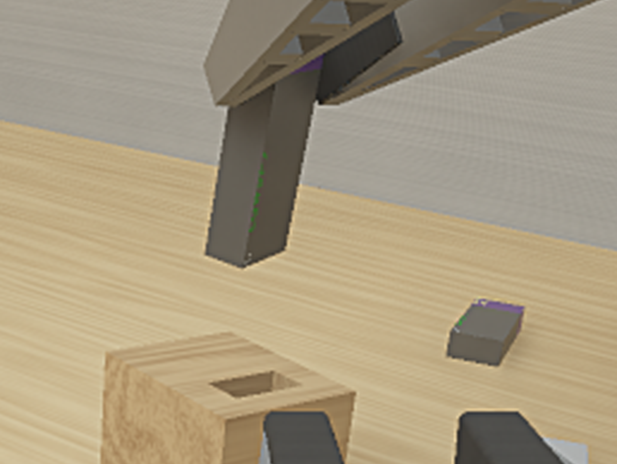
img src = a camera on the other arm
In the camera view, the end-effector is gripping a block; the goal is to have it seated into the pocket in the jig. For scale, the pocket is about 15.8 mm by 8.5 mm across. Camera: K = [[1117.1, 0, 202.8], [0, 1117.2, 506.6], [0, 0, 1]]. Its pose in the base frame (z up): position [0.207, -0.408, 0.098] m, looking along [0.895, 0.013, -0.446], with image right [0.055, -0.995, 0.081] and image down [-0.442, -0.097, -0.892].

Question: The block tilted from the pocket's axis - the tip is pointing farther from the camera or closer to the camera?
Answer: Farther

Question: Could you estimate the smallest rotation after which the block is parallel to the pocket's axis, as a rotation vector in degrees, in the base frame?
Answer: [-4, 6, 0]

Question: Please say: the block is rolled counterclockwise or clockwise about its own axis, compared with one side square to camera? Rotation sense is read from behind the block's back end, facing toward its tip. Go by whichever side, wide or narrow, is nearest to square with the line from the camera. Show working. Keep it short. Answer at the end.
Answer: Across its tip, its midline runs from (227,246) to (264,260)
Square to the camera, that would run from (223,249) to (267,257)
So it's rolled about 28° clockwise
=> Clockwise

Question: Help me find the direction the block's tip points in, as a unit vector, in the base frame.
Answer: [0.10, 0.08, -0.99]

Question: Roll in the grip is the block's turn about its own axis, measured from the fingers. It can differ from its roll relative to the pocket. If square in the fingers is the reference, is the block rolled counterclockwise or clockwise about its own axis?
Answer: Counterclockwise

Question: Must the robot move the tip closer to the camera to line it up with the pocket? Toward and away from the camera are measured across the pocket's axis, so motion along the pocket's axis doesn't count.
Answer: Yes

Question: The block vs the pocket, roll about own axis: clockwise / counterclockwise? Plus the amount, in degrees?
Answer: 20° counterclockwise

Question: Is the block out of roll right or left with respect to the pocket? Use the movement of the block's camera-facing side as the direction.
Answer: Right

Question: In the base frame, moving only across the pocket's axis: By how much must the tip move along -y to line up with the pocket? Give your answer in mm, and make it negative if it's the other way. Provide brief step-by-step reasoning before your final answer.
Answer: Move right ≈ 4.3 mm, along [-0.01, -1.00, 0.00]
Move farther from the camera ≈ -5.4 mm, along [1.00, -0.01, 0.00]
y: 4.3 × -1.0 + -5.4 × -0.01 = -4.2 mm
=> 4.2

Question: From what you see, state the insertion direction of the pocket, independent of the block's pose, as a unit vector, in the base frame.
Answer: [0.00, 0.00, -1.00]
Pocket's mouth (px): (255,384)
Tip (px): (245,253)
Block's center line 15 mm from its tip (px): (260,169)
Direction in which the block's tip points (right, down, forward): [-0.15, 0.83, 0.53]

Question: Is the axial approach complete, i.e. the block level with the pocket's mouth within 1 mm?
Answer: No
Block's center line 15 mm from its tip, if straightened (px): (254,166)
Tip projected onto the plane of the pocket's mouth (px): (233,371)
